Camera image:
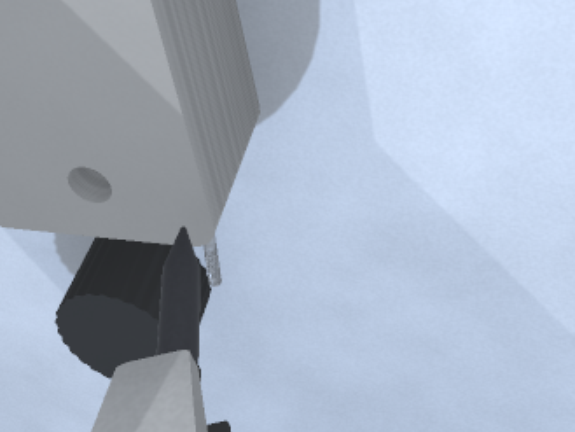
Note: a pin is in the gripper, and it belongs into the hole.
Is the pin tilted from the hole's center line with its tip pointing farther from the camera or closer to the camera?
farther
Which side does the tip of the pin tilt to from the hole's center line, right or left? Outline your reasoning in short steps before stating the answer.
Tip at (183, 228)
20 mm back along its center line: (178, 332)
If it were straight, that would be at (139, 333)
The difference has a component of 33.9 px right
At about 7.05 px/mm, that's 33.9 / 7.05 = 4.8 mm
Its back end leans asin(4.8 / 20) = 14° that way, so its tip points left
Answer: left
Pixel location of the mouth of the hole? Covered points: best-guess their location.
(89, 185)
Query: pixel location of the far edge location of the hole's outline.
(83, 199)
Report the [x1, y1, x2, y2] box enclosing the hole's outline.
[67, 167, 111, 202]
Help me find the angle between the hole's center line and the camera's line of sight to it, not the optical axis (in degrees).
52
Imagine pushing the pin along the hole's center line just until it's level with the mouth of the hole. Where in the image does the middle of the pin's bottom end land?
(187, 218)
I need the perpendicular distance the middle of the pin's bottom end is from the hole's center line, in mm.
17.6
